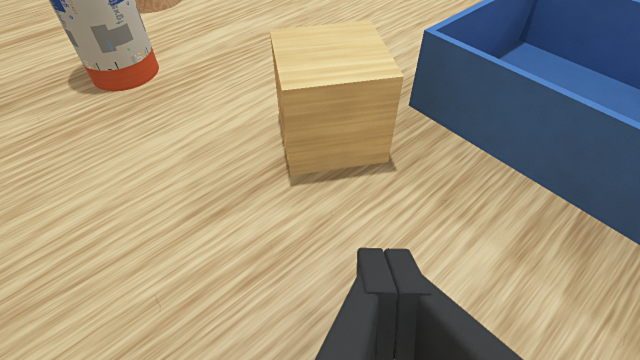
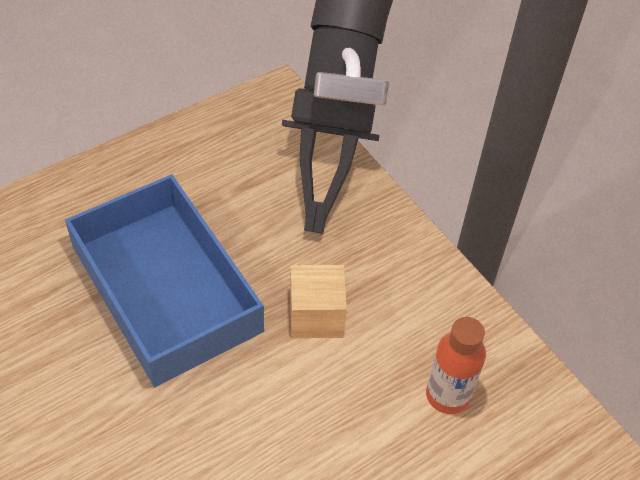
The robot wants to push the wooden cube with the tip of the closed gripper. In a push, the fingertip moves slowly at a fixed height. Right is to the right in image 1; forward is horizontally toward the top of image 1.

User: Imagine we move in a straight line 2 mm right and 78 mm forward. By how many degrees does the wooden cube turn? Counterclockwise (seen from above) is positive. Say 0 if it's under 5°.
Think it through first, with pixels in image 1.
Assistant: The push goes from (382, 278) to (369, 134).
In image 1, it goes mostly up.
The center of mass is at (330, 97). Projected to the push's height, it's at (330, 116).
The push's line passes right of the center of mass.
Pushing up, right of the center of mass, turns it counterclockwise.
Answer: 15

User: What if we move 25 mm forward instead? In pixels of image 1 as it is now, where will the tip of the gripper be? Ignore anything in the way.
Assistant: (375, 222)

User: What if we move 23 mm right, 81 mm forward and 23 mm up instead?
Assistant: (418, 92)
